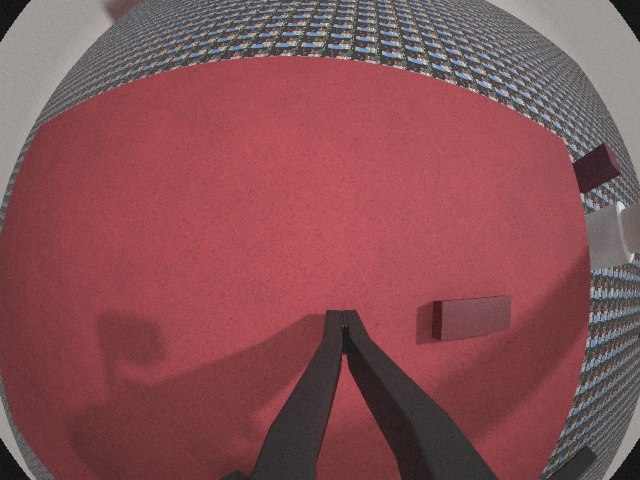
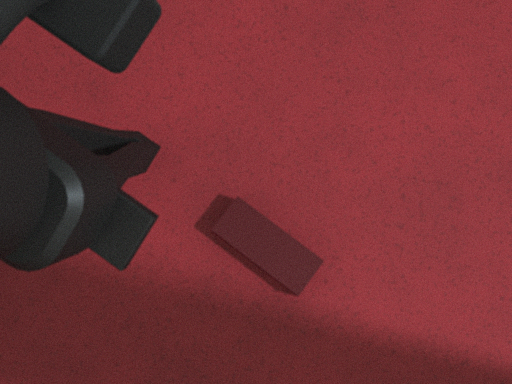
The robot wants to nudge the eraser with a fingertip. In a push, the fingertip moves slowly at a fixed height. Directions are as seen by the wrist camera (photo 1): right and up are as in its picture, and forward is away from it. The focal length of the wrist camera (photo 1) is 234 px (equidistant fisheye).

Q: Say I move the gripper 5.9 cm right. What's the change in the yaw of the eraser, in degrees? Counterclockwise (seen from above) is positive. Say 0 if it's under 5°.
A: 0

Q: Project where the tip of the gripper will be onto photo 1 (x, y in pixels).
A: (443, 316)

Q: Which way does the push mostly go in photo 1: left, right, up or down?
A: right
